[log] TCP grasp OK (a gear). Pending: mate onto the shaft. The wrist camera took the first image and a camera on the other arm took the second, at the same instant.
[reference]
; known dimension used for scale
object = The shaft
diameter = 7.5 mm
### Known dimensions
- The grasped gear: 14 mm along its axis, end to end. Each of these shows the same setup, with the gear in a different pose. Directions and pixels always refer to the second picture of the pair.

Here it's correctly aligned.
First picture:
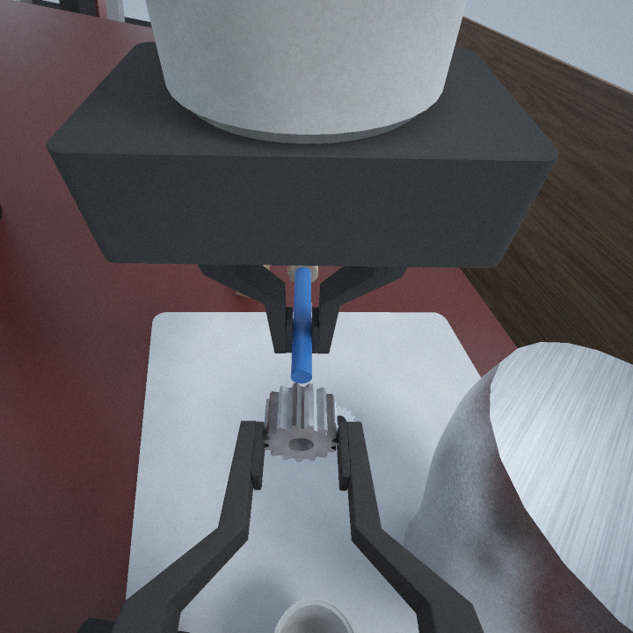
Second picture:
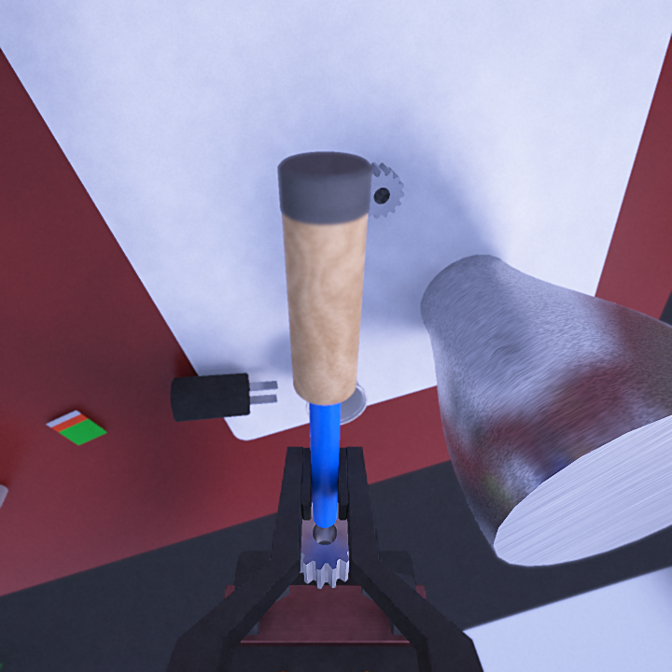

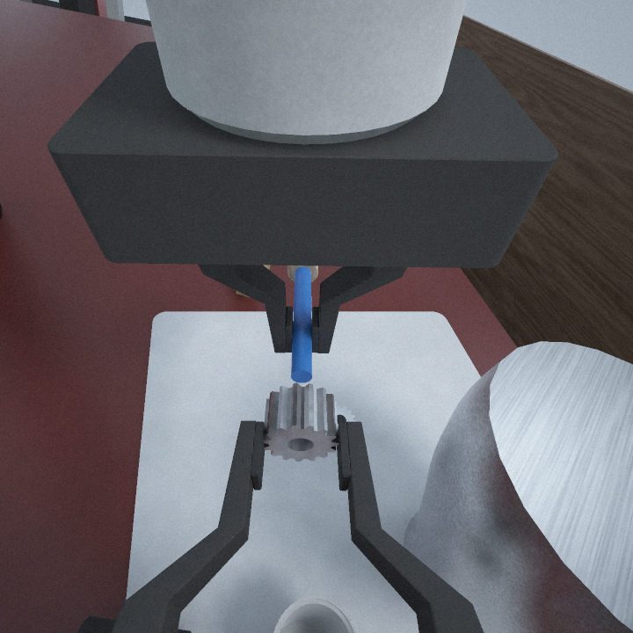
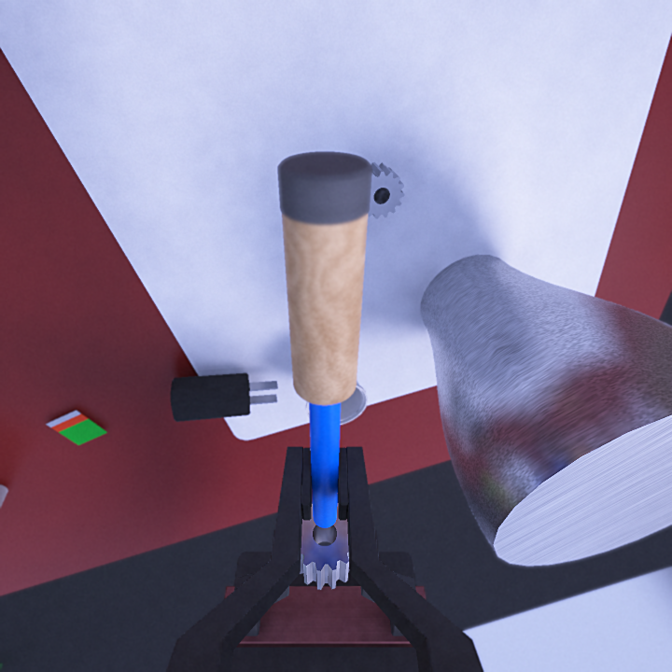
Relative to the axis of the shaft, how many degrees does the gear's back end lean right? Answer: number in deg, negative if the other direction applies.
0
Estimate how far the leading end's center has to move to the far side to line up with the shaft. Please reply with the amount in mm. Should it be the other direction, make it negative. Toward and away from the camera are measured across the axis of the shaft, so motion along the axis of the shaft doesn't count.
0.2
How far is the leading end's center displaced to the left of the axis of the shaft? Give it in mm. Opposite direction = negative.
0.0
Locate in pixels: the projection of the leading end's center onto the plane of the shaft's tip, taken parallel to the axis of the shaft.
(324, 516)

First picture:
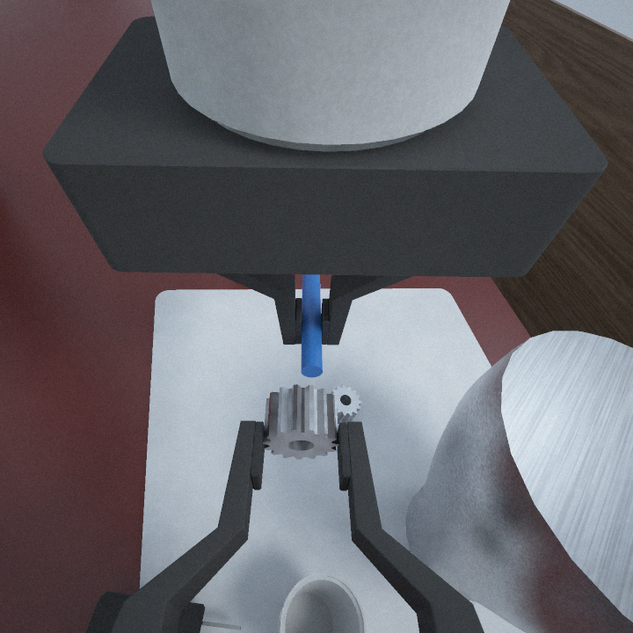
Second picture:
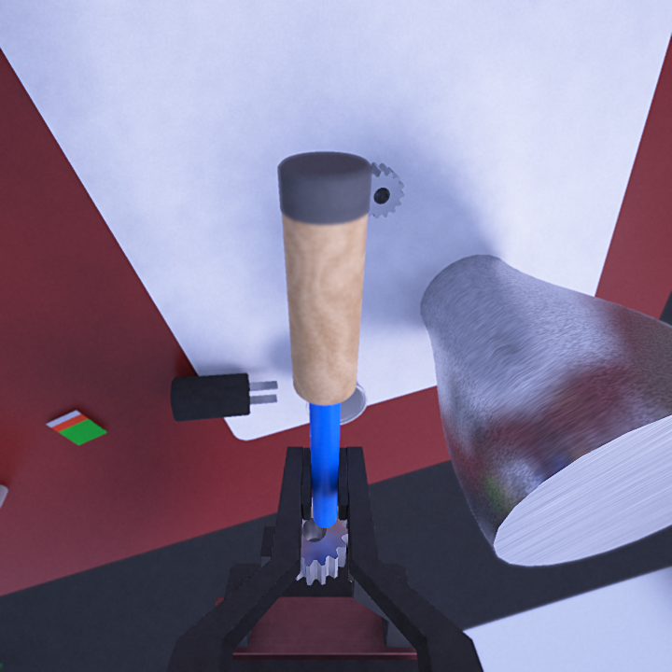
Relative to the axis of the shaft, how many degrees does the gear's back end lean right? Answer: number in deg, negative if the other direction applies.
0
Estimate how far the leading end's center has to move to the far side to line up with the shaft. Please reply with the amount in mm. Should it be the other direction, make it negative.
-1.3
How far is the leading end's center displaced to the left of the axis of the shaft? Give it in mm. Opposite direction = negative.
3.4
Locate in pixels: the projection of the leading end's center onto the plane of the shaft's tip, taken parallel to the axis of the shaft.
(313, 512)

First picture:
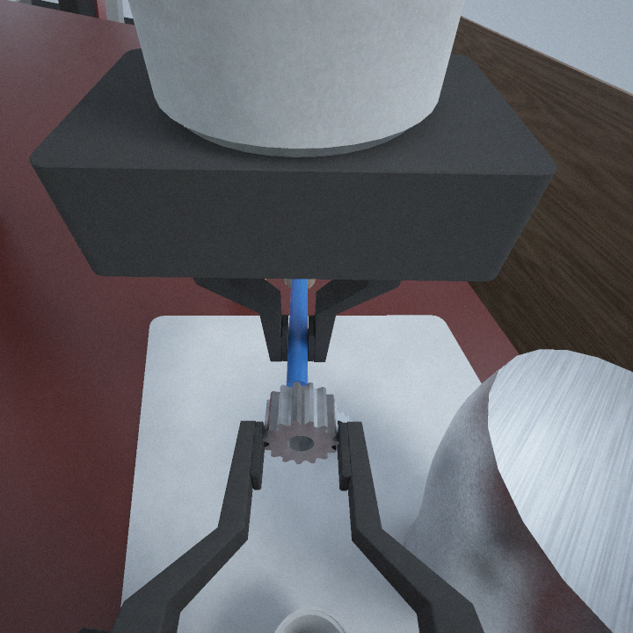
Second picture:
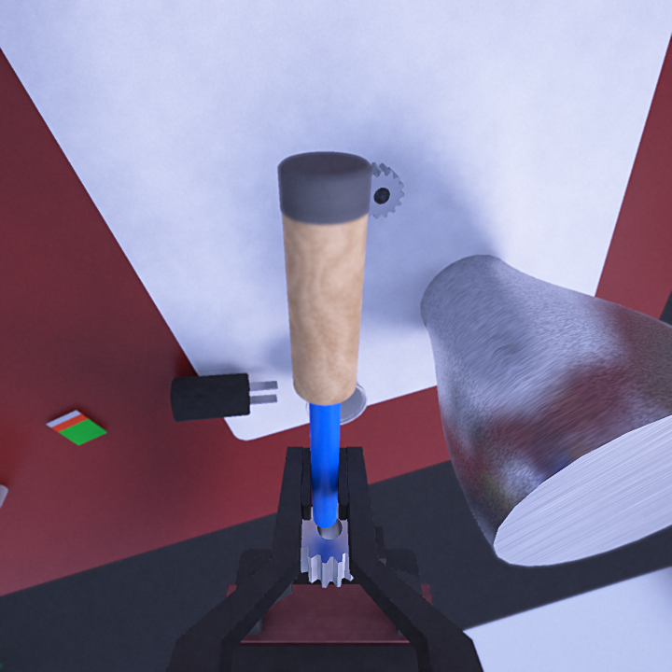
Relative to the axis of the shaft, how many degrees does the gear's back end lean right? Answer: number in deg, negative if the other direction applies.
0
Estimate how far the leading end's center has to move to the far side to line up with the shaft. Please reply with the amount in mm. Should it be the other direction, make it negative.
0.0
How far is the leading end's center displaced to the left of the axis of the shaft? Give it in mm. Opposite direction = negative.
-1.6
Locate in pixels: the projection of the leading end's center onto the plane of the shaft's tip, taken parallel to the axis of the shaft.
(330, 516)

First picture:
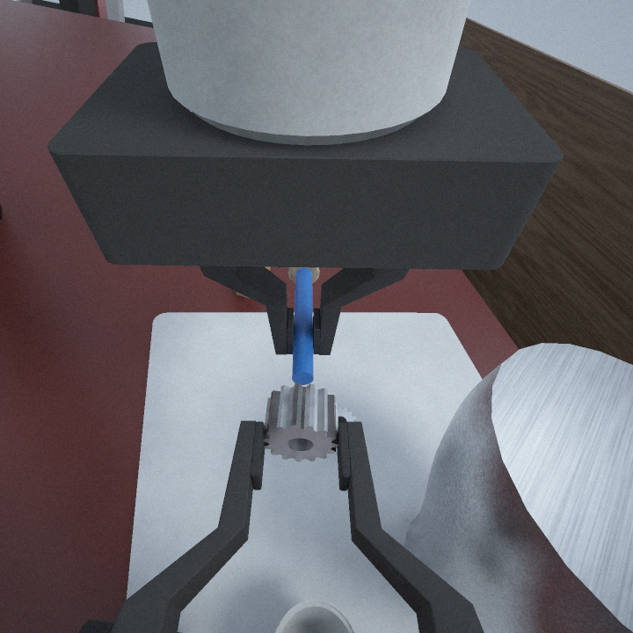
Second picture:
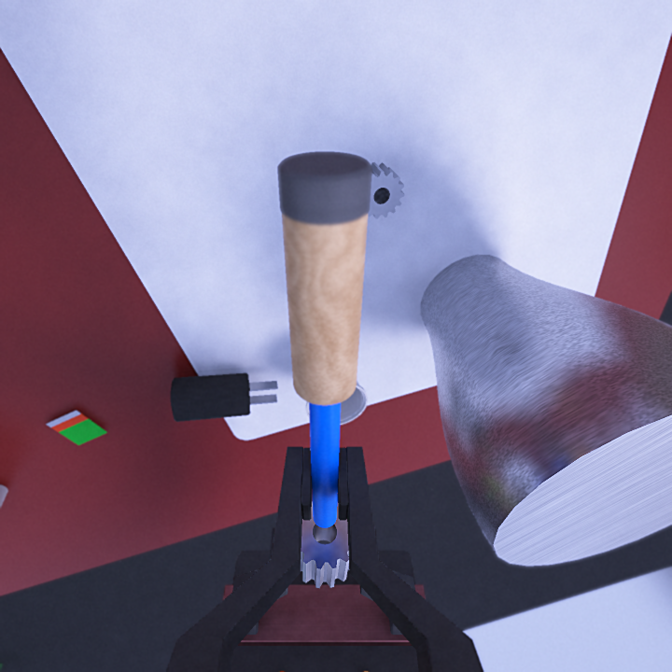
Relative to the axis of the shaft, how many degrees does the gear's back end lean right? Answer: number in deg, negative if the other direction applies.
-2
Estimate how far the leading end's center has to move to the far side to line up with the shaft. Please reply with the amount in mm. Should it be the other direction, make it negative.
0.0
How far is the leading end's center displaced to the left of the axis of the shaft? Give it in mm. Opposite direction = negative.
0.0
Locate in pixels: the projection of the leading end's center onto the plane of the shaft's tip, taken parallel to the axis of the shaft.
(324, 516)

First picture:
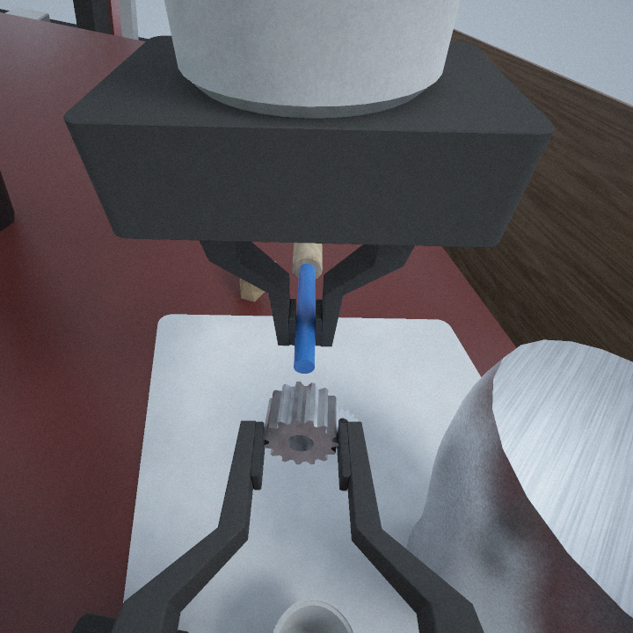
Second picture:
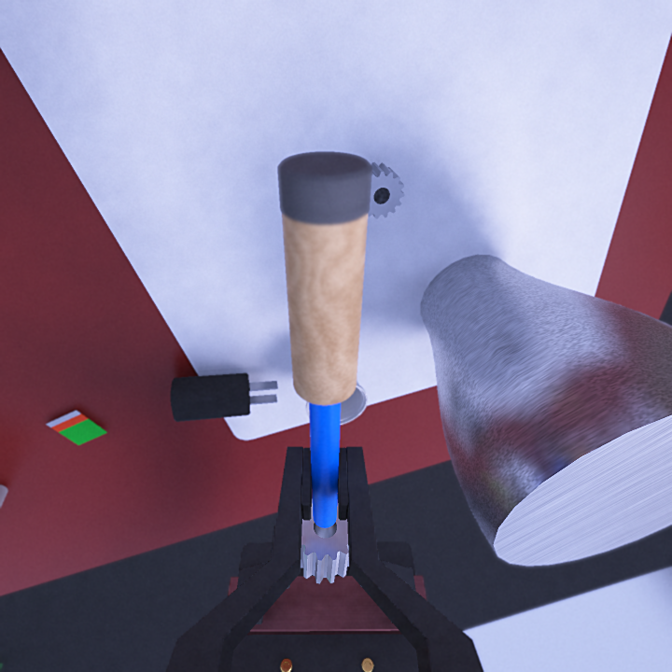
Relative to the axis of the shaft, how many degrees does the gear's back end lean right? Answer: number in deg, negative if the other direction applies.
-3
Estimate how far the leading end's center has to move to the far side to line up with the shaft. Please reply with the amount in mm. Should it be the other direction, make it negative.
-3.4
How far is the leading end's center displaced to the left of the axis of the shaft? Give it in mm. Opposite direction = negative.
-0.1
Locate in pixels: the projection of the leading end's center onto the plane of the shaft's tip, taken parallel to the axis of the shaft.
(325, 505)
